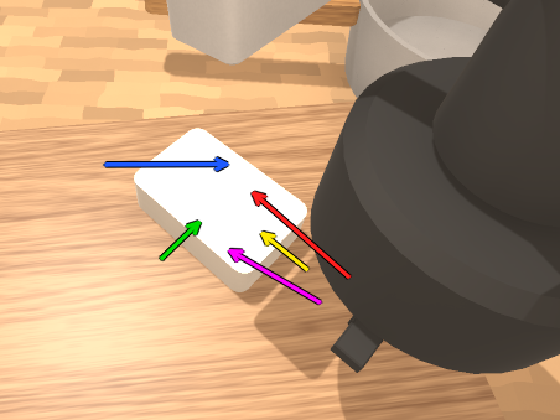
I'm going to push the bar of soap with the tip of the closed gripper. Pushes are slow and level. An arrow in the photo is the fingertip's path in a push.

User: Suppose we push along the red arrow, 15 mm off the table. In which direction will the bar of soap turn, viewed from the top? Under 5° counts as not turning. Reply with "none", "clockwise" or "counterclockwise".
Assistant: counterclockwise
